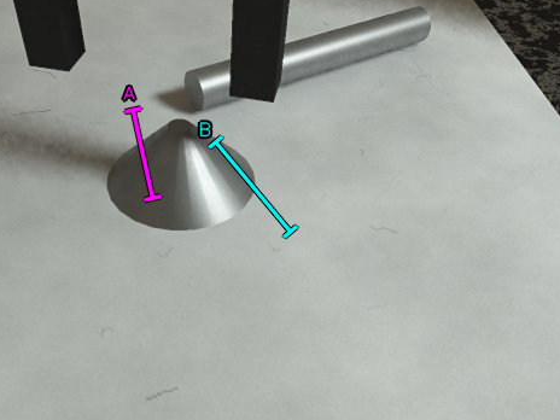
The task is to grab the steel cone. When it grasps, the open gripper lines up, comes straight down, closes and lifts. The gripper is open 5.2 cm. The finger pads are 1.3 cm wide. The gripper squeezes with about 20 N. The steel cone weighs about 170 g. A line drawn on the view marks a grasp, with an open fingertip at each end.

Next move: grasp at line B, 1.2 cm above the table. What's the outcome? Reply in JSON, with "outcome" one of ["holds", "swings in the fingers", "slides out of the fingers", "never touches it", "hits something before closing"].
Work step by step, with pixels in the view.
Open fingertips: (215, 142) and (290, 231)
Way in: a finger hits the steel cone at (199, 128).
Answer: {"outcome": "hits something before closing"}
